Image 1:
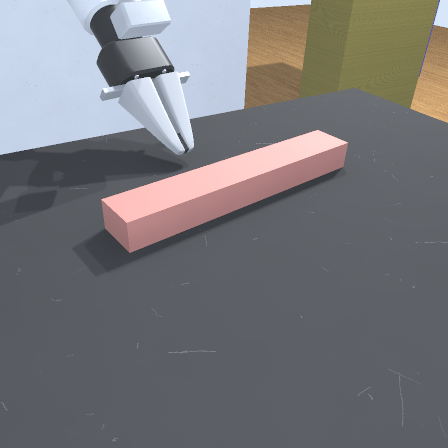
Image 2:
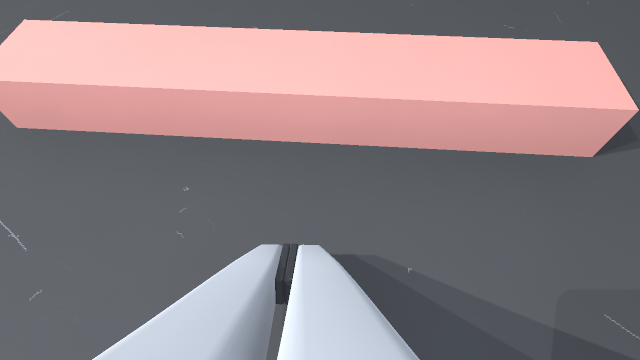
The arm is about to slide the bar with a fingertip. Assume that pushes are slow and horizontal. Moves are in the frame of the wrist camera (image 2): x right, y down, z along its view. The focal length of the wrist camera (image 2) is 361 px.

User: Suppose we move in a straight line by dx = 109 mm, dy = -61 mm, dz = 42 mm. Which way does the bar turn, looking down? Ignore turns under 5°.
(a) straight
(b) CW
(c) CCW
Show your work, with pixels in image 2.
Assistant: The push goes from [290, 254] to [549, 94].
In image 2, it goes mostly right.
The center of mass is at [298, 86].
The push's line passes below the center of mass.
Pushing right, below the center of mass, turns it counterclockwise.
Answer: c

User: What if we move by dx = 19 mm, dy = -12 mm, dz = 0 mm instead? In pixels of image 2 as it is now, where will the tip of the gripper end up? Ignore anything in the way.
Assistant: [351, 215]

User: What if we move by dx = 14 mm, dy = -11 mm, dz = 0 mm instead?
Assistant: [334, 219]

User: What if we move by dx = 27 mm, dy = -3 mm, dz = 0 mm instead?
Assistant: [377, 243]

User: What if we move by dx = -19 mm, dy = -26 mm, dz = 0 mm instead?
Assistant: [231, 172]
